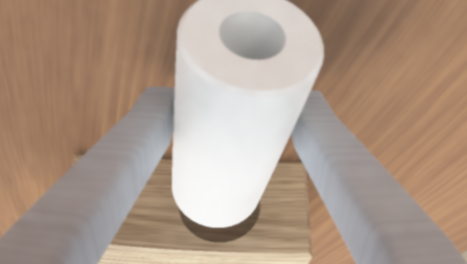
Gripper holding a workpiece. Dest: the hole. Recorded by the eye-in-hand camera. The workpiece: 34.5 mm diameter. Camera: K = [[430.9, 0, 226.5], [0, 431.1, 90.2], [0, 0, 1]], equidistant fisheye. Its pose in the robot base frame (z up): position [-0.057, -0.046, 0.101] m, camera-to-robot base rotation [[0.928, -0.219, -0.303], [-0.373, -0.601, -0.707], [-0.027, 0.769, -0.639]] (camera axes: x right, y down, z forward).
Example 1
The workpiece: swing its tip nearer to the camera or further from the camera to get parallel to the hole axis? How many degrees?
nearer, 3°

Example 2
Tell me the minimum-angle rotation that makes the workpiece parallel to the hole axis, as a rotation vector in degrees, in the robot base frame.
[-2, 1, 7]

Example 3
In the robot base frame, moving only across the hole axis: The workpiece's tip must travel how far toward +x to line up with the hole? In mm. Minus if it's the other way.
+0.8

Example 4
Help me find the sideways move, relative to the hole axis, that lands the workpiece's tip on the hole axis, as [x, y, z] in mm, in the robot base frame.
[0.8, -0.3, -0.5]

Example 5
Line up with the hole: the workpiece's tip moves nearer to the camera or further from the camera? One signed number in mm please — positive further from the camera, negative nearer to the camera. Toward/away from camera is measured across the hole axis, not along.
+0.4

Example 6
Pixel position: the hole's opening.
(219, 204)

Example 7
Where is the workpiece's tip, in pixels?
(216, 185)

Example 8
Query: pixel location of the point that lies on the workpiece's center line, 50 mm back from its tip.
(234, 113)

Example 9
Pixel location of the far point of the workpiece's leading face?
(215, 146)

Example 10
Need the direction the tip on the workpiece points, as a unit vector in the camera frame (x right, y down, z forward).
[-0.12, 0.60, 0.79]

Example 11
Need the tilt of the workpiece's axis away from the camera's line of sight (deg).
25°
